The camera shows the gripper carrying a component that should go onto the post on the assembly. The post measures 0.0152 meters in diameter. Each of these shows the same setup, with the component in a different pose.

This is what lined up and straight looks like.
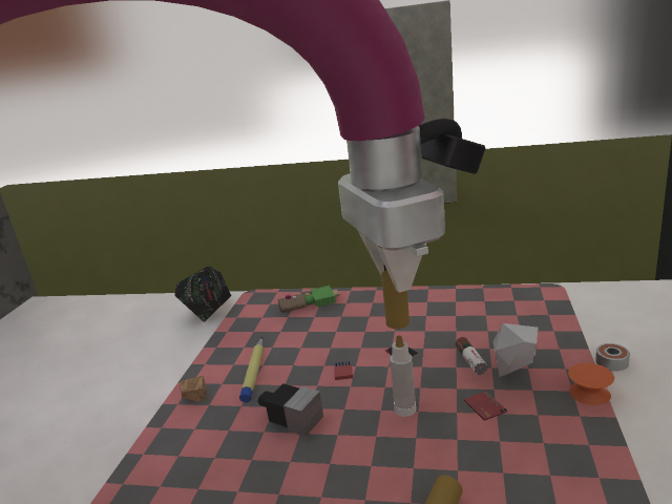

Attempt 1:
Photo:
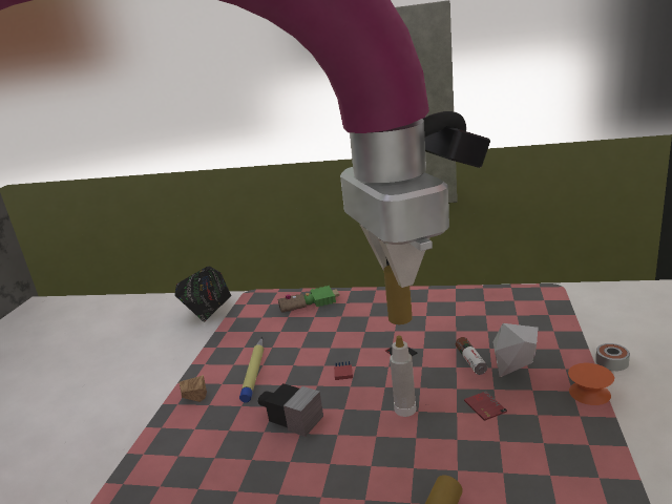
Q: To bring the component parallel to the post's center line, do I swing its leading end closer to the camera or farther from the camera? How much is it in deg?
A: 0°

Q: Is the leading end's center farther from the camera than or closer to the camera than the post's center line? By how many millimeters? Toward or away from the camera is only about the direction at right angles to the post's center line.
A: closer, 3 mm

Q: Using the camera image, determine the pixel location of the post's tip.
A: (399, 336)

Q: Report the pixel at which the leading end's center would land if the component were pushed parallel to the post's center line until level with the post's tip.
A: (402, 338)

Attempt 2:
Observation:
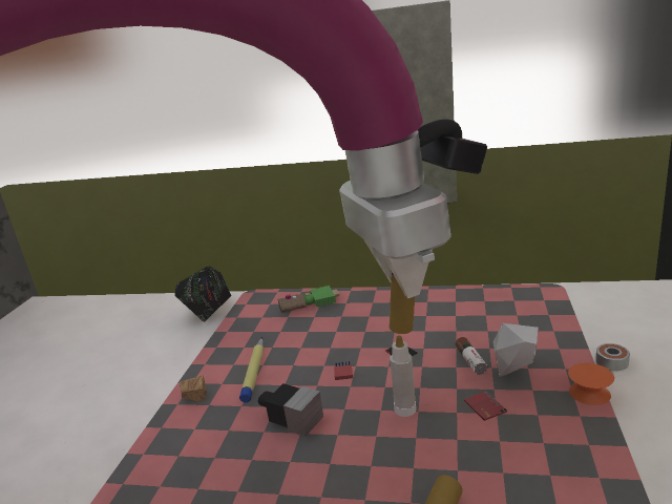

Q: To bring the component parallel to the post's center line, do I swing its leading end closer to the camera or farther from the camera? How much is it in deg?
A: closer, 1°

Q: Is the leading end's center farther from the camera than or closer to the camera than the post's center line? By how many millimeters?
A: closer, 5 mm

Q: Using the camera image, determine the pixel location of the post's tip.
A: (399, 336)

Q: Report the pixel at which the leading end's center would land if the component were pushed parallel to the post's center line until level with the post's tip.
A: (402, 340)

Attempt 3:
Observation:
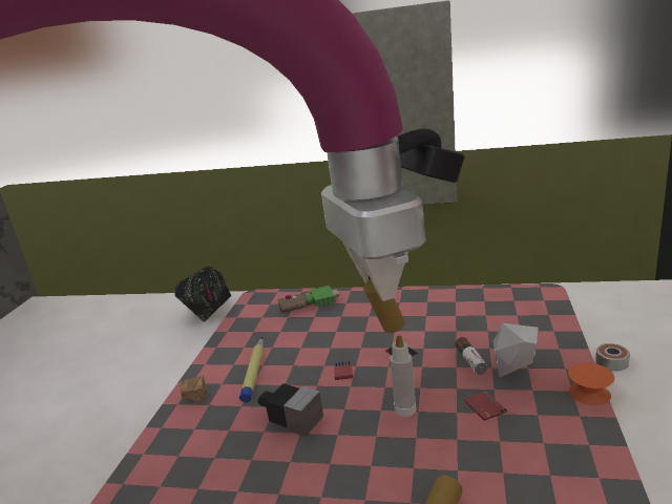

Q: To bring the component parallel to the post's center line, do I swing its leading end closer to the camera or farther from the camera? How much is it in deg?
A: closer, 10°

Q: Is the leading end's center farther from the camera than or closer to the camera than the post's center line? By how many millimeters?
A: farther, 6 mm

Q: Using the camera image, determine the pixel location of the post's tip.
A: (399, 336)

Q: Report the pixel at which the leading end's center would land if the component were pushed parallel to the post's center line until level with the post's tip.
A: (394, 333)
